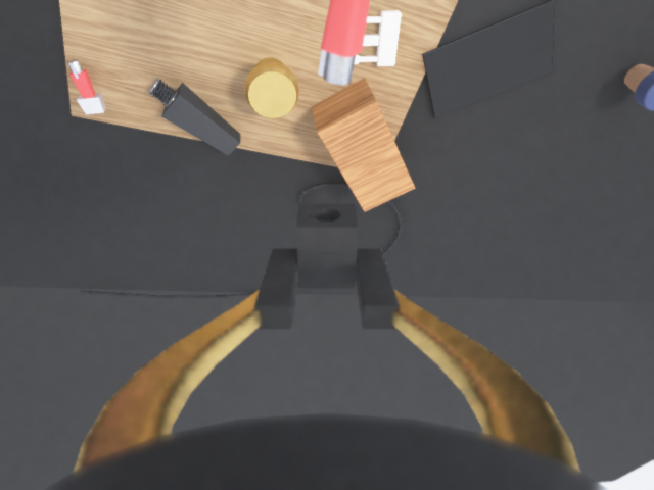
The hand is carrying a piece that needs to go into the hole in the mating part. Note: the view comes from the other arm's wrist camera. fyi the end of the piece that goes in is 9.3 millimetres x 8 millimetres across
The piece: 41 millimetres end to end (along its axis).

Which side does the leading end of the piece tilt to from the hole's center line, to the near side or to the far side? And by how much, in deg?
10° to the far side
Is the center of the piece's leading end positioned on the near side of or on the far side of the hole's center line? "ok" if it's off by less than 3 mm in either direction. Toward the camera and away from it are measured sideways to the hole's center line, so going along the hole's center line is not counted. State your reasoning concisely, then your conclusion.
Leading end at (336, 79), hole at (327, 215)
Gap along the axis ≈ 40.7 mm
Pushed straight in, it lands at (334, 209)
Its miss has a component of 5.7 px to the far side
Scale that way ≈ 1.4 px/mm
Offset = 5.7 / 1.4 = 4.1 mm
=> far side
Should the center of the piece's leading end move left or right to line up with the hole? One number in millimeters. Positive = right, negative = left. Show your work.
Leading end at (336, 79), hole at (327, 215)
Gap along the axis ≈ 40.7 mm
Pushed straight in, it lands at (334, 209)
Its miss has a component of 8.0 px right
Scale that way ≈ 3.05 px/mm
Offset = 8.0 / 3.05 = 2.6 mm
=> -2.6
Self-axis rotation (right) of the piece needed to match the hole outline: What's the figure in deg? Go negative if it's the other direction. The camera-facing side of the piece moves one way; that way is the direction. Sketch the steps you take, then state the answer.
Across its leading end, its midline runs from (322, 74) to (350, 84)
Matched to the hole, that would run from (320, 76) to (351, 82)
So it's rolled about 25° left
=> +25
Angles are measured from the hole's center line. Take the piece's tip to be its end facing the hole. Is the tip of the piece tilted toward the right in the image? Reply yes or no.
no
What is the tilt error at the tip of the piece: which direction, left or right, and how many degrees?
Left, 9°
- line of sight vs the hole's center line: 62°
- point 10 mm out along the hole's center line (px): (327, 186)
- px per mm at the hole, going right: 3.1
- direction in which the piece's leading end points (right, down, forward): [-0.16, 0.74, 0.65]
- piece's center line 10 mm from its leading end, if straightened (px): (336, 39)
